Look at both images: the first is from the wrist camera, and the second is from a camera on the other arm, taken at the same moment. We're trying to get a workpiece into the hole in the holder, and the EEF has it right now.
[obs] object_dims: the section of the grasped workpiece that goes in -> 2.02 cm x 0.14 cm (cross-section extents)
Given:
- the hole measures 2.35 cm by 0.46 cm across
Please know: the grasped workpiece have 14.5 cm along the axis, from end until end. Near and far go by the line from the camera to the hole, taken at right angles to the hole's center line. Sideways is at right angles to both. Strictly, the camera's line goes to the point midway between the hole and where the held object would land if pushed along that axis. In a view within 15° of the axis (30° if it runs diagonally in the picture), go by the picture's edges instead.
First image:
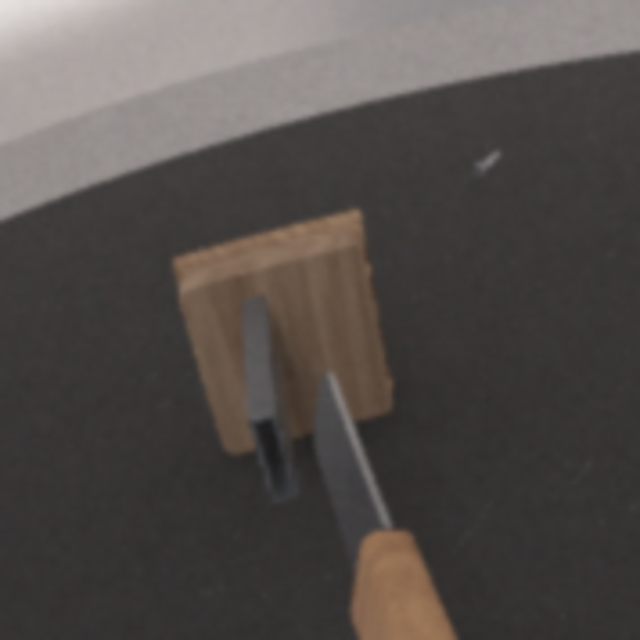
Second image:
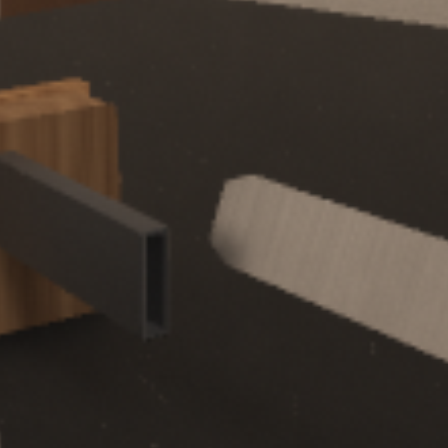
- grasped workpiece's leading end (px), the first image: (319, 397)
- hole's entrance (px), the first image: (274, 459)
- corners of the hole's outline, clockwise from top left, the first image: (254, 422), (272, 417), (294, 494), (276, 499)
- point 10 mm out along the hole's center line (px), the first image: (276, 480)
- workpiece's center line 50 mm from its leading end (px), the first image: (355, 505)
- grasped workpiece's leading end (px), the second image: (218, 211)
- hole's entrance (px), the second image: (155, 284)
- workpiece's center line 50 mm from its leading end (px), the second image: (381, 274)
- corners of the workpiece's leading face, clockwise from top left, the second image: (226, 181), (228, 181), (211, 240), (208, 240)
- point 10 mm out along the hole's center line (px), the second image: (180, 298)
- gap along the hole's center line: 2.8 mm
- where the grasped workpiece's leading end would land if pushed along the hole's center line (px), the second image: (211, 208)
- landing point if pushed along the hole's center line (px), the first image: (318, 392)
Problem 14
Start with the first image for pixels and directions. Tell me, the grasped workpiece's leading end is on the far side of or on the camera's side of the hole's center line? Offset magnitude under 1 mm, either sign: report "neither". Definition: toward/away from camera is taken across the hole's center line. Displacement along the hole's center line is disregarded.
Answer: camera's side
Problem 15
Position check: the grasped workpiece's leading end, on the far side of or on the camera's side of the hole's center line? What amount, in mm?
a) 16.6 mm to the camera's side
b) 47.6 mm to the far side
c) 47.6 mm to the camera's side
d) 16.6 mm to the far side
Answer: a
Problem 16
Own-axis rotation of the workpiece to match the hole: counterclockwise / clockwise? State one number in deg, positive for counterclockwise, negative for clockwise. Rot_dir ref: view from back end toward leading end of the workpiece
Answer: 20
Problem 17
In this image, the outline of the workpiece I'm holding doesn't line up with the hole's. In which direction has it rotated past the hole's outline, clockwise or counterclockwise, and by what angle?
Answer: Clockwise, 20°.
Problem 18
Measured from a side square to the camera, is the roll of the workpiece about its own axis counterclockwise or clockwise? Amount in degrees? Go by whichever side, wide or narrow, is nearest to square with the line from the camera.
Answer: clockwise, 25 deg
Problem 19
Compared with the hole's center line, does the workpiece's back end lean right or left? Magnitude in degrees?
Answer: right, 4 deg
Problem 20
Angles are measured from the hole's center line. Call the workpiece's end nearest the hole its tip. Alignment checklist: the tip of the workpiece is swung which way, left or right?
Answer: left
